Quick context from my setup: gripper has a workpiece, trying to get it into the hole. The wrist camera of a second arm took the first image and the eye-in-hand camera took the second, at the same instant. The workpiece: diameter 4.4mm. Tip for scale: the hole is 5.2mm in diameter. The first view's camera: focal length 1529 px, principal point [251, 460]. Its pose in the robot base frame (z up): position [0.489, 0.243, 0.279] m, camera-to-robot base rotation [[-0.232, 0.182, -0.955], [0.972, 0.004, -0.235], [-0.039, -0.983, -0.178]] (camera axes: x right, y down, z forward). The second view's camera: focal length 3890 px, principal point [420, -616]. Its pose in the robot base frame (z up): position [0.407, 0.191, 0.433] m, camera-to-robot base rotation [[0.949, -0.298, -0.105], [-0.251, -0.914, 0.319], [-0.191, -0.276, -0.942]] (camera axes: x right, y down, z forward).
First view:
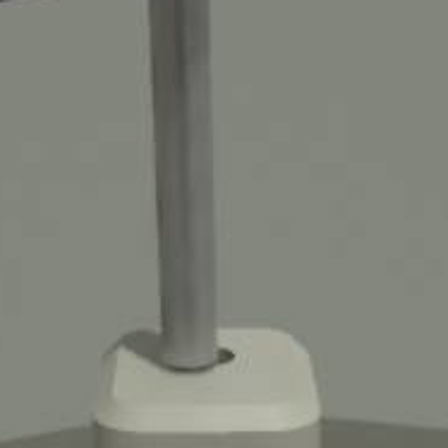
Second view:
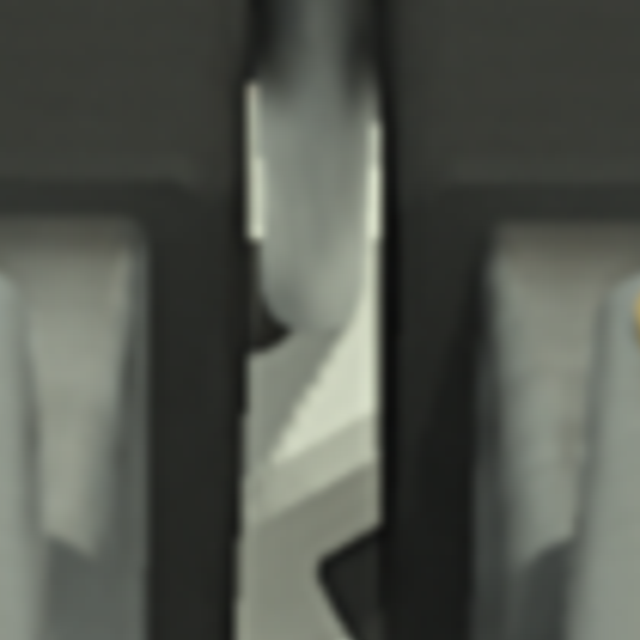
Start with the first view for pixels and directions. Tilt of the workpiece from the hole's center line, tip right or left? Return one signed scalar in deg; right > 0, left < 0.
1

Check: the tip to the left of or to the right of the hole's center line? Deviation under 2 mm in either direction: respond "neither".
neither

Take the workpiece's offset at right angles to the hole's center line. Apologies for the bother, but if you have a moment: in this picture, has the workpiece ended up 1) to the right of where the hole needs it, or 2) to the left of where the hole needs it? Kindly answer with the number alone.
2

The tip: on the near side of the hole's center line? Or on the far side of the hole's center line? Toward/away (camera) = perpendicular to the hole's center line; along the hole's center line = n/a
near side

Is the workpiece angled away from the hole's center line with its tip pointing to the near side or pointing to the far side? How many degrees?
far side, 3°

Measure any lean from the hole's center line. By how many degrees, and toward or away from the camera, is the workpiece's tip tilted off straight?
3 degrees, away from the camera.
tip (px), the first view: [190, 364]
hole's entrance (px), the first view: [203, 356]
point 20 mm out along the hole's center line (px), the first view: [201, 103]
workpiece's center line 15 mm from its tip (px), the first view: [184, 176]
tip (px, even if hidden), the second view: [313, 284]
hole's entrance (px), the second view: [246, 296]
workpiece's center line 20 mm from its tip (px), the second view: [315, 175]
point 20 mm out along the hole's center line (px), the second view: [211, 193]
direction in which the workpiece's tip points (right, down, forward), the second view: [-0.03, 0.42, 0.91]
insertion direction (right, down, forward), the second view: [0.03, 0.41, 0.91]
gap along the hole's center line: 0.2 mm
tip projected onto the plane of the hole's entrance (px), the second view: [314, 285]
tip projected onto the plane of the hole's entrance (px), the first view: [190, 367]

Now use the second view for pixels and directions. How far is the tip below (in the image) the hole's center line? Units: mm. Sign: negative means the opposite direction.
-0.4
